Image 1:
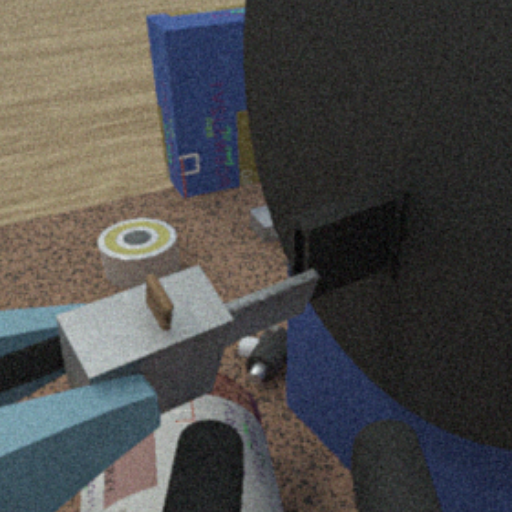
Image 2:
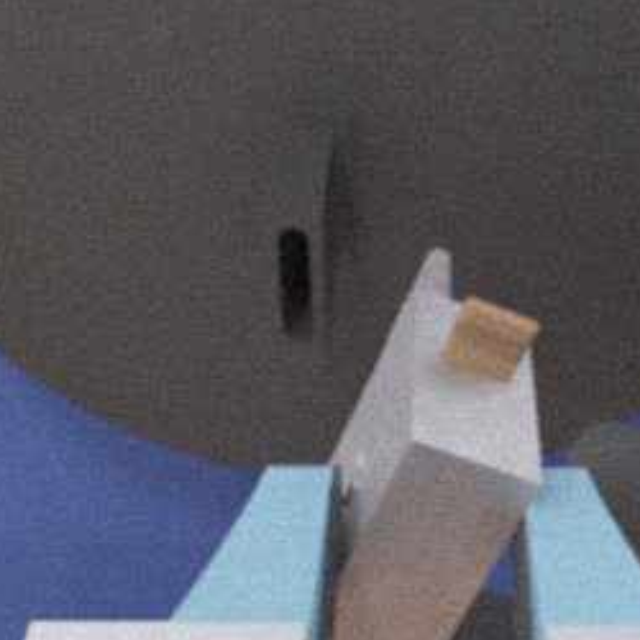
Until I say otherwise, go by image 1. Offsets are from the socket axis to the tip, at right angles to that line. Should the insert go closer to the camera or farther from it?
Farther
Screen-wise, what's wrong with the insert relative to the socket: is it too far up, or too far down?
It's too far down on the screen.
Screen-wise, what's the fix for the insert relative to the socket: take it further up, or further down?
Take it further up on the screen.
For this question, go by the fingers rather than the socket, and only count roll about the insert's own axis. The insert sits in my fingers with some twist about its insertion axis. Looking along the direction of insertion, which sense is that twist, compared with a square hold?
Clockwise
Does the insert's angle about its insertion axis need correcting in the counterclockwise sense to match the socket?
Yes.
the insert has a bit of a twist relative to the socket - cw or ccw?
cw
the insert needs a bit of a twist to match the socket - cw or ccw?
ccw
